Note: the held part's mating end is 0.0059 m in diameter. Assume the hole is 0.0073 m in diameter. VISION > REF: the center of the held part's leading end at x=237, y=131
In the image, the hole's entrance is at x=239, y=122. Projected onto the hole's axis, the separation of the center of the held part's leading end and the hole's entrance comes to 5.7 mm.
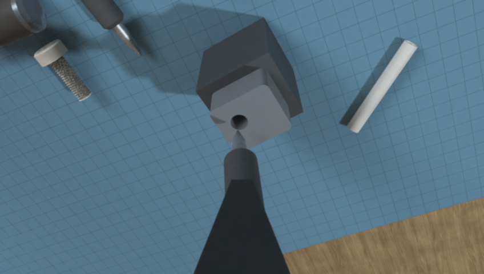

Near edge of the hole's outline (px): x=239, y=114
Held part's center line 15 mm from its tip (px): x=239, y=152
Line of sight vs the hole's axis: 31°
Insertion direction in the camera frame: [0.00, -0.55, 0.84]
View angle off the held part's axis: 32°
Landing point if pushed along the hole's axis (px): x=237, y=123
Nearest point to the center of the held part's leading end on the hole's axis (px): x=239, y=129
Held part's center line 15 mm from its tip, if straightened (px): x=237, y=152
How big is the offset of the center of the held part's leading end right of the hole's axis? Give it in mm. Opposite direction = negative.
-0.6
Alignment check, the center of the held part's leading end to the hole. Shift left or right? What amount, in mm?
0.6 mm right
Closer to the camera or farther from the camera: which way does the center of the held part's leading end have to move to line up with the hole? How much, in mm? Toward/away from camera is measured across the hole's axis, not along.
0.6 mm closer
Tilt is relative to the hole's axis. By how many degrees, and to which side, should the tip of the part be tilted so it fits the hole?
3° to the right
